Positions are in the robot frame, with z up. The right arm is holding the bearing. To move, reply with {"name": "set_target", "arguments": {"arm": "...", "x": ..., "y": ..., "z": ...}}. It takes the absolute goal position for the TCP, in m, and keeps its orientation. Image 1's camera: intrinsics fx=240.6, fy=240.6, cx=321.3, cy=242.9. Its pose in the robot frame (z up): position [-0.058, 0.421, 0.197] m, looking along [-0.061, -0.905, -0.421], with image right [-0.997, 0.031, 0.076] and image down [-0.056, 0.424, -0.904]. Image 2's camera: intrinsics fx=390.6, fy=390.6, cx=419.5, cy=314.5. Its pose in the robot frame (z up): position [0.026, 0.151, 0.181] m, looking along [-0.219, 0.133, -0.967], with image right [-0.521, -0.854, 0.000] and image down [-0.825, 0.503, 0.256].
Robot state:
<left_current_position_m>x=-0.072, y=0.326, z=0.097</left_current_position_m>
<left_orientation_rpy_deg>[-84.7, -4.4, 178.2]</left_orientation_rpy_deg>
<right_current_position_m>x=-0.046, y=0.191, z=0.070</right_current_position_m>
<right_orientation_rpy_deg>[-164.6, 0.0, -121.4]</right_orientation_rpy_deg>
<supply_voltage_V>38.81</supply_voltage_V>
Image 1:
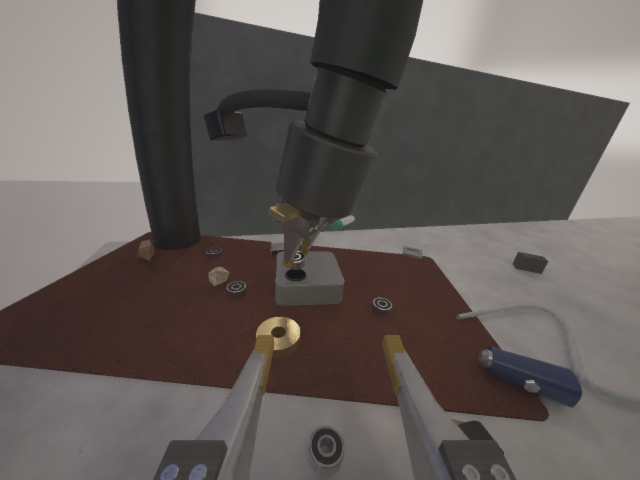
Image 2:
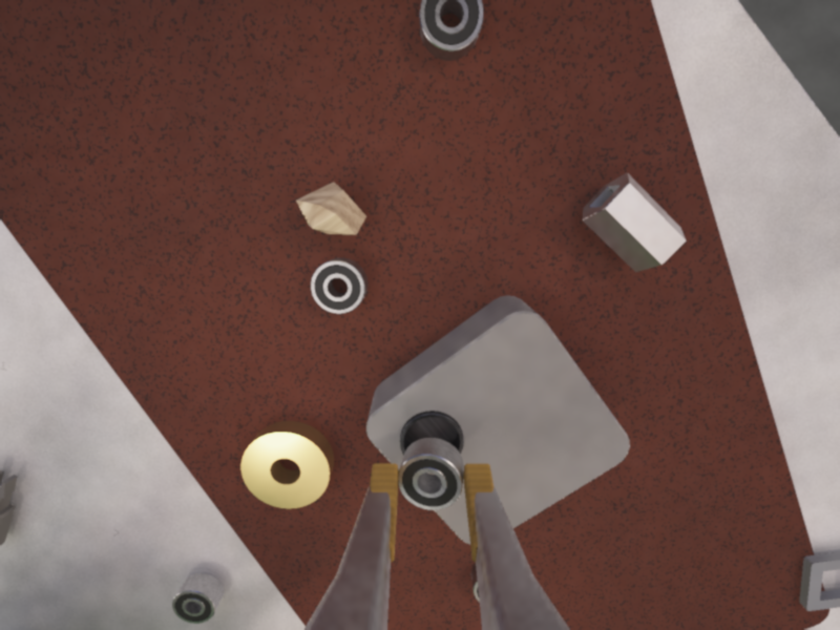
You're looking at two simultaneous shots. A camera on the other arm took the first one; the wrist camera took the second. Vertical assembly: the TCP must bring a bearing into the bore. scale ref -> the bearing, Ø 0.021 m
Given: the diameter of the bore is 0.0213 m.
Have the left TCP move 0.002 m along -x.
{"name": "set_target", "arguments": {"arm": "left", "x": -0.074, "y": 0.326, "z": 0.097}}
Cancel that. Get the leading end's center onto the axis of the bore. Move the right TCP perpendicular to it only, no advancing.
{"name": "set_target", "arguments": {"arm": "right", "x": -0.046, "y": 0.191, "z": 0.070}}
